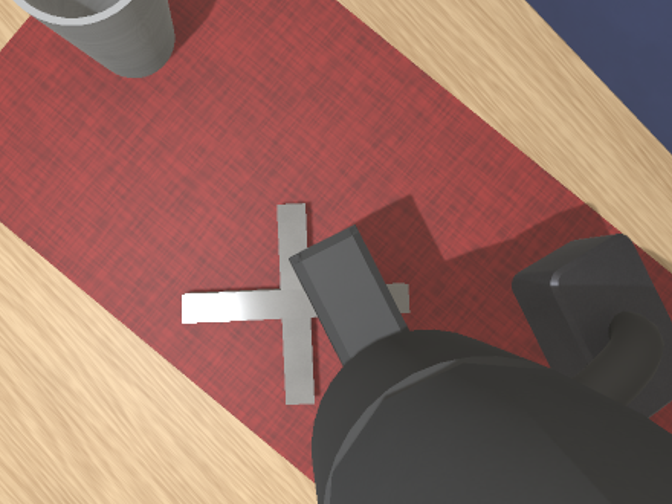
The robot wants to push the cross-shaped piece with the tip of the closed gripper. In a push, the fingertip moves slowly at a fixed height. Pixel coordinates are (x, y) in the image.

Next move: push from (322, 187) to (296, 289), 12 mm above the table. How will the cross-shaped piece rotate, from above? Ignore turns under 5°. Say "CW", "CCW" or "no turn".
CCW
